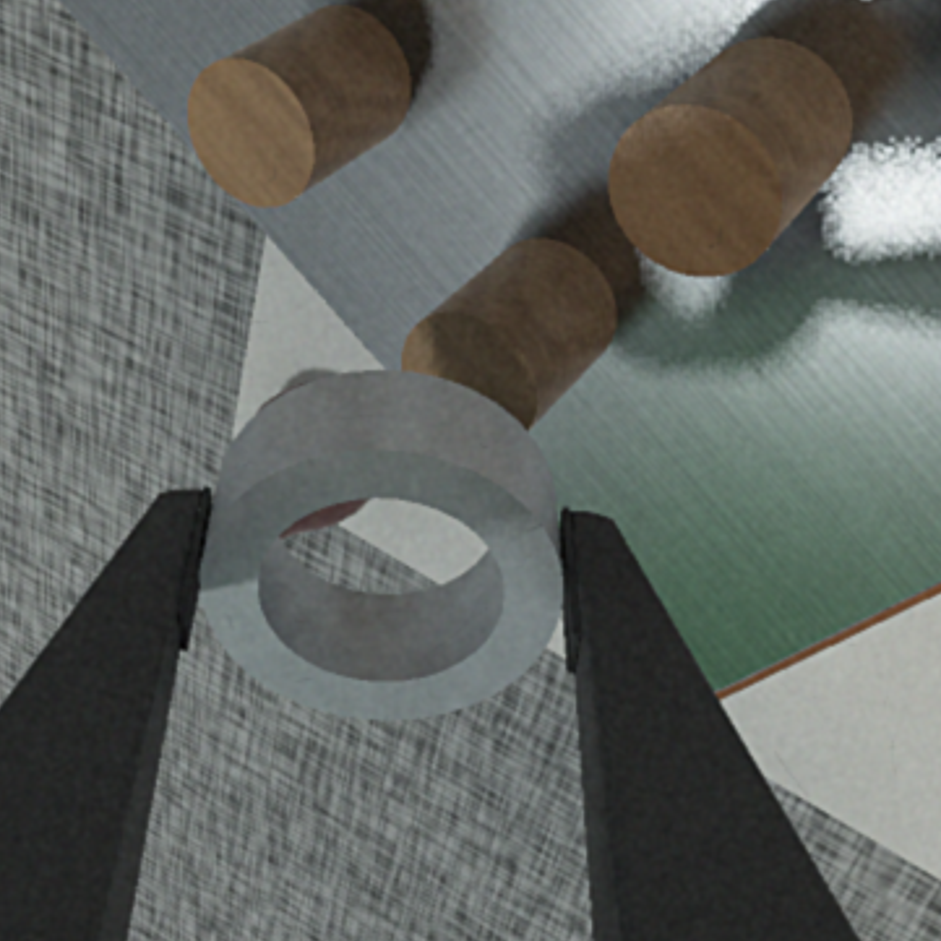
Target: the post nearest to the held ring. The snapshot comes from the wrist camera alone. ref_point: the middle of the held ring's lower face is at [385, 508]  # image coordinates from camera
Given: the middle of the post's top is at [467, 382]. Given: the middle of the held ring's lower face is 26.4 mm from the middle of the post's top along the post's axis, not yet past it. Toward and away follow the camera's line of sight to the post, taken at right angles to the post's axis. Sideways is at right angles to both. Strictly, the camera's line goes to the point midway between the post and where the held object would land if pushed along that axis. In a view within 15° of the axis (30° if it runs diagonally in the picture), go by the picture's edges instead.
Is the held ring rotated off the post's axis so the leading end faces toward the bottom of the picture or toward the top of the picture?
up
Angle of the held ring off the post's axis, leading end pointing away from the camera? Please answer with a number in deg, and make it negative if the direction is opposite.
+16
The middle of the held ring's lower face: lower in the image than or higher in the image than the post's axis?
lower
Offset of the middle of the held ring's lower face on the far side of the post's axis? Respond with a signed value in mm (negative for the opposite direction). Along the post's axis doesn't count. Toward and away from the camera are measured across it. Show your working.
Leading end at [385, 508], post at [467, 382]
Gap along the axis ≈ 26.4 mm
Pushed straight on, it lands at [499, 397]
Its miss has a component of 11.9 px nearer to the camera
Scale that way ≈ 6.22 px/mm
Offset = 11.9 / 6.22 = 1.9 mm
Answer: -1.9
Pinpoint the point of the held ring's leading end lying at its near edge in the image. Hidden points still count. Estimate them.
[480, 392]
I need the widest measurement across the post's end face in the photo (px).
155 px
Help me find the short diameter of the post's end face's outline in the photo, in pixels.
116 px
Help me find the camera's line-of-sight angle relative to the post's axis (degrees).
41 degrees
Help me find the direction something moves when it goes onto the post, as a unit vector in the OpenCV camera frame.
[0.53, -0.48, 0.70]
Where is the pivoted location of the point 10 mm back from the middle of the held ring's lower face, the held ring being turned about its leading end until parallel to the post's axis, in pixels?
[335, 557]
